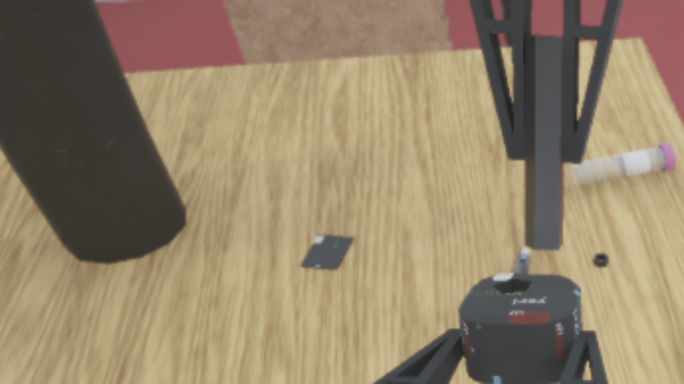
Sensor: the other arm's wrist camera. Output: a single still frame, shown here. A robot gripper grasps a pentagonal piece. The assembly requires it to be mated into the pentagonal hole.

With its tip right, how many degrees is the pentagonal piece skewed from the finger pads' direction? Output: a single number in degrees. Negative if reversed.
0
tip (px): (544, 247)
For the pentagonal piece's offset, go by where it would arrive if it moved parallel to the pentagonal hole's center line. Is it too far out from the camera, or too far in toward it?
Too far in toward the camera, 5 mm.
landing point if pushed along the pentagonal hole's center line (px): (548, 292)
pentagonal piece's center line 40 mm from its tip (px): (546, 44)
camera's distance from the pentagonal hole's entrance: 17.4 cm
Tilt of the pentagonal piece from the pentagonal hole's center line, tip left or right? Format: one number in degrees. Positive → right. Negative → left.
-5
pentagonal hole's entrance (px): (512, 285)
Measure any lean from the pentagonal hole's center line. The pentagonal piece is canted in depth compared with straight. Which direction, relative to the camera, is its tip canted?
Toward the camera
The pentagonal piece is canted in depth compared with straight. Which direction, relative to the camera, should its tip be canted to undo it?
Away from the camera
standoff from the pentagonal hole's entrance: 10 mm
